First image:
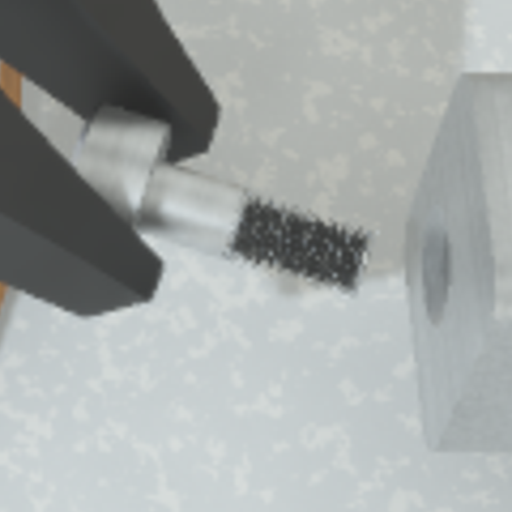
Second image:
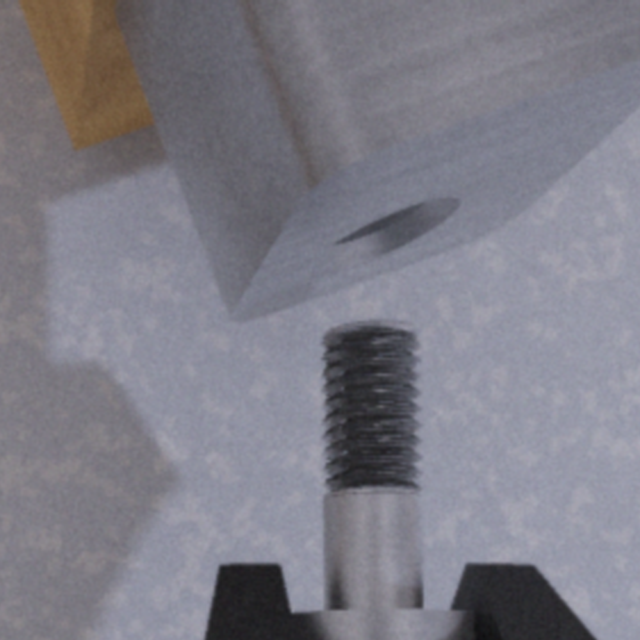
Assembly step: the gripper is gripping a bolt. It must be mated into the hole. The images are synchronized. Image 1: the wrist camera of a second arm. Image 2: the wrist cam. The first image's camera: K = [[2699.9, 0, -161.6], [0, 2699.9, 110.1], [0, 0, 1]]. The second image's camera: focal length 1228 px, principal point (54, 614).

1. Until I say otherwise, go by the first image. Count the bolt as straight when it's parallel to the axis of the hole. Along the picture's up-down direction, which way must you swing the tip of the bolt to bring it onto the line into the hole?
Upward
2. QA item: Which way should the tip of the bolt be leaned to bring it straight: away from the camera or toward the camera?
The tip should be leaned 11° away from the camera.
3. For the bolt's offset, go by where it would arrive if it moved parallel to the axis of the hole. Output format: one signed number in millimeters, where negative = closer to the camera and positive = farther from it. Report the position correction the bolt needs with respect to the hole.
-4.6
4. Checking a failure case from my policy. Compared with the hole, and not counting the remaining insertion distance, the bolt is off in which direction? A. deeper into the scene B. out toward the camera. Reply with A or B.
A
